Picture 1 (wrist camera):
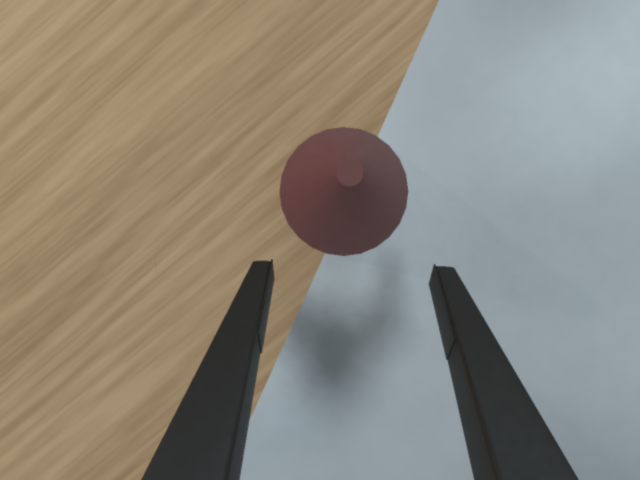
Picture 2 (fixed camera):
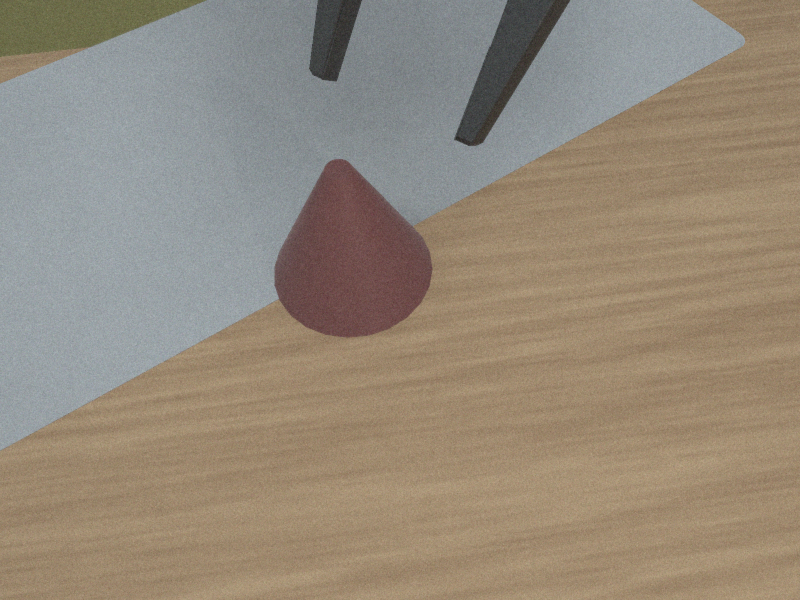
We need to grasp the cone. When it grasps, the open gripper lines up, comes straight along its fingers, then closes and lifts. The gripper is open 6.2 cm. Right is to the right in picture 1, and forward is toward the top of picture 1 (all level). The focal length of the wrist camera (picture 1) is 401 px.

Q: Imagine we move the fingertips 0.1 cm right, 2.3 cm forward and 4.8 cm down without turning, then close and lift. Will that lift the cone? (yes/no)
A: no

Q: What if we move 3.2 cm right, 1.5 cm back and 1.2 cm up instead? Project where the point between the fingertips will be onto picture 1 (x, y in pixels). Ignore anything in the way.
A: [442, 314]
